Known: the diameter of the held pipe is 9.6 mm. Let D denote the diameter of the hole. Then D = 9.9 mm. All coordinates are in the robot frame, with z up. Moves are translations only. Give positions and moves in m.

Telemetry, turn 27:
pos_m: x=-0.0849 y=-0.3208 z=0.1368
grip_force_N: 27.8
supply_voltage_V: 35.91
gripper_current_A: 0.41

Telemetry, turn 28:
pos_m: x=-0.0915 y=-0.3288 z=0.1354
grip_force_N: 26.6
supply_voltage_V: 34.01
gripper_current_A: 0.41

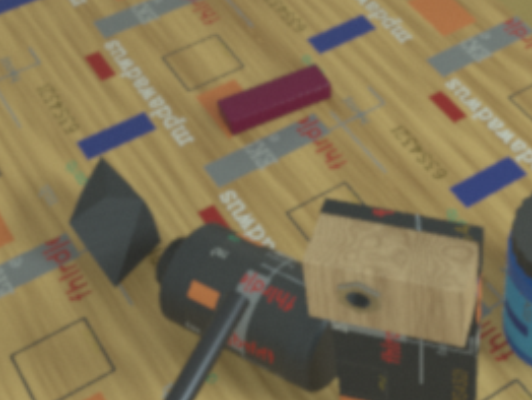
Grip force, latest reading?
26.6 N
